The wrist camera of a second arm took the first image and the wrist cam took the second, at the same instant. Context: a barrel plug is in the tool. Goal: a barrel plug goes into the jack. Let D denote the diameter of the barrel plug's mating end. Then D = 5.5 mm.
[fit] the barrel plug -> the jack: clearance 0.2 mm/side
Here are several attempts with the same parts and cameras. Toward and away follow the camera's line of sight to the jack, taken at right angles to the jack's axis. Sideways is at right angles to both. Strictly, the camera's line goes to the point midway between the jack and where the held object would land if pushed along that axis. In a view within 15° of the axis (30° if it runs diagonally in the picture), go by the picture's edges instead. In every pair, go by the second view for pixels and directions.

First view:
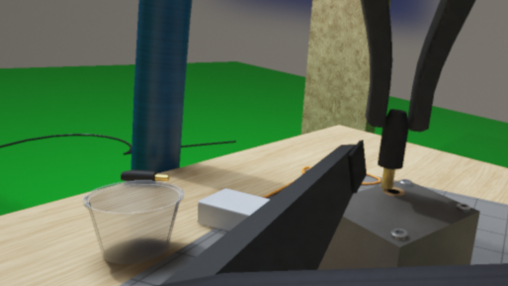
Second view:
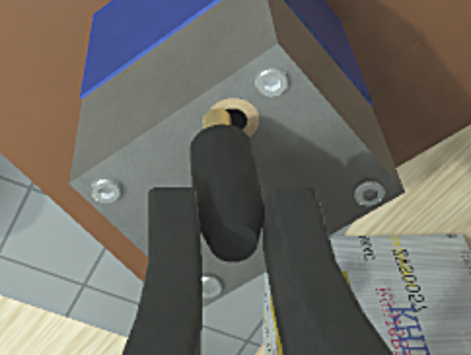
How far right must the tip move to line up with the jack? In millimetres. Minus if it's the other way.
3.0
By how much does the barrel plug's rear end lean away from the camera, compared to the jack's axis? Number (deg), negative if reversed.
-2
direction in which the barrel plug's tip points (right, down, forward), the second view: [0.00, -0.44, 0.90]
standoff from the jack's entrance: 0.8 mm

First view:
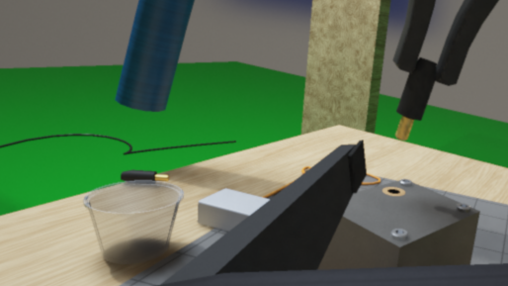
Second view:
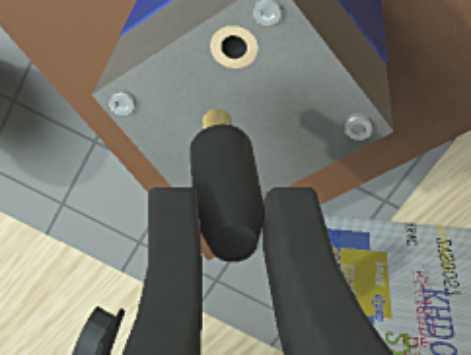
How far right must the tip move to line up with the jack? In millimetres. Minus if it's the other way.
0.2
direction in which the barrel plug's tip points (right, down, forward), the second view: [0.00, -0.44, 0.90]
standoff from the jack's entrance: 25.6 mm

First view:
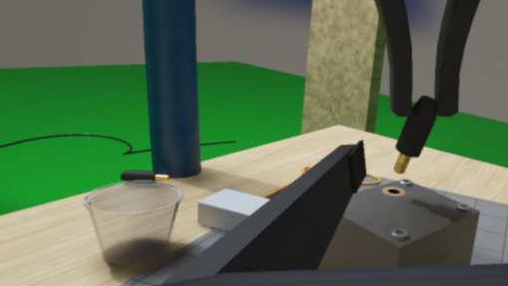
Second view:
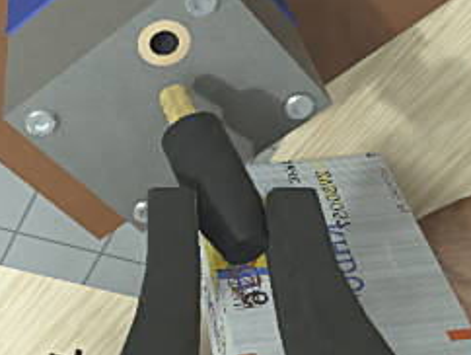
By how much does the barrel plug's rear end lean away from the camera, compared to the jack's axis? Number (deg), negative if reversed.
13
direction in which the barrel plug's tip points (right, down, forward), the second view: [-0.31, -0.63, 0.71]
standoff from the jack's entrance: 11.0 mm

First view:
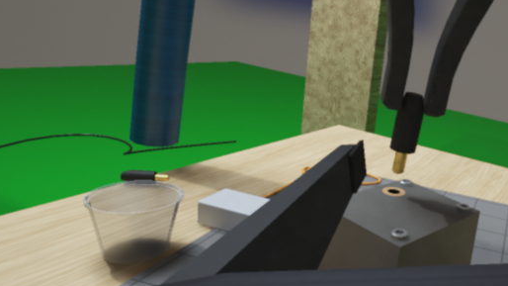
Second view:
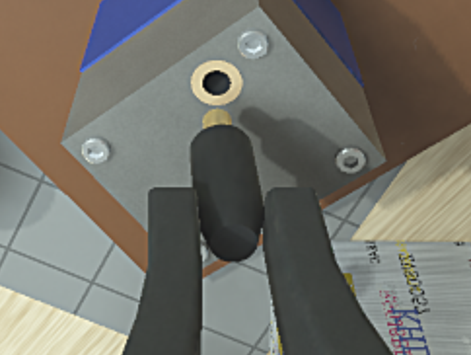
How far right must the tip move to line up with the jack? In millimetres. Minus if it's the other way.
0.0
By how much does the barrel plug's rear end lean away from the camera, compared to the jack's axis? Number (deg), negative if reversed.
1
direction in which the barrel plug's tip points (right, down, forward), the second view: [0.00, -0.44, 0.90]
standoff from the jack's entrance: 10.0 mm

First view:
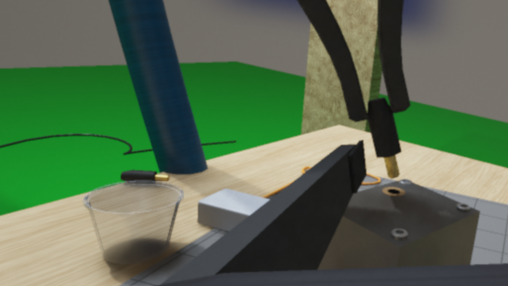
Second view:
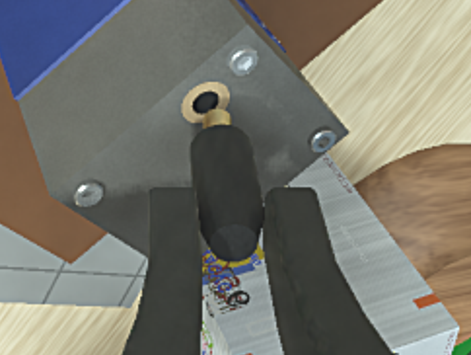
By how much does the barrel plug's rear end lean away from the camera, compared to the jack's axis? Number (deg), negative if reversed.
-16
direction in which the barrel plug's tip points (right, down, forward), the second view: [0.00, -0.44, 0.90]
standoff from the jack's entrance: 6.5 mm
